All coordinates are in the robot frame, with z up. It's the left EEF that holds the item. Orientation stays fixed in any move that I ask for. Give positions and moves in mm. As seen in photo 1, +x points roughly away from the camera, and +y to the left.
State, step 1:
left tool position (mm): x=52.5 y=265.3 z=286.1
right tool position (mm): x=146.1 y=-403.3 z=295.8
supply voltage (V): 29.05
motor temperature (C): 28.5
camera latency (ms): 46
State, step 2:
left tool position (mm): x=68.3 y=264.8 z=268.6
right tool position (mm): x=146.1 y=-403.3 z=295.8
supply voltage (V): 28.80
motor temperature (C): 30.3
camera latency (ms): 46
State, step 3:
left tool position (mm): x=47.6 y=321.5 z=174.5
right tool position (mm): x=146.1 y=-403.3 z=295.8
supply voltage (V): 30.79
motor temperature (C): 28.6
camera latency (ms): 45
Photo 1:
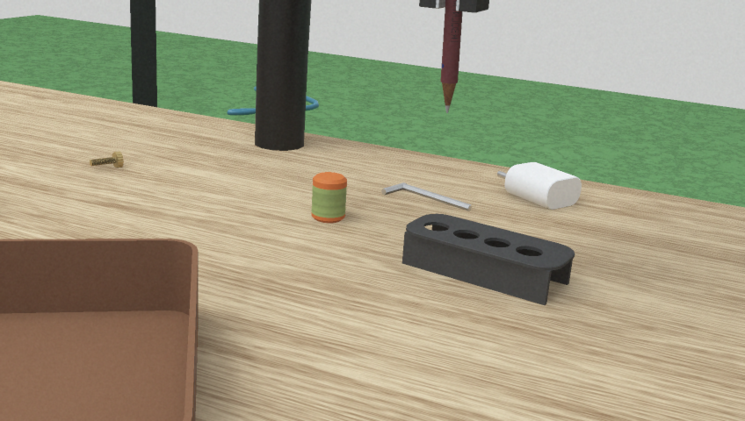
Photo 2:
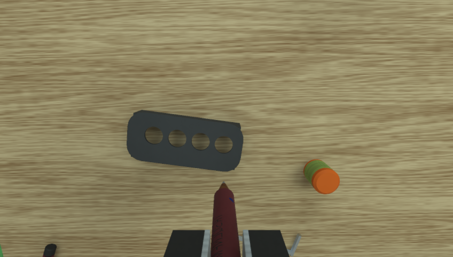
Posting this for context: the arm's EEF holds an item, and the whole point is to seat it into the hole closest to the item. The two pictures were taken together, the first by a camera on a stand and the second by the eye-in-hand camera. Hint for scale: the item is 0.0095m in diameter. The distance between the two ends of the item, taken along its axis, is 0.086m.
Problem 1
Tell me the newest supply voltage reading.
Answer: 30.79 V
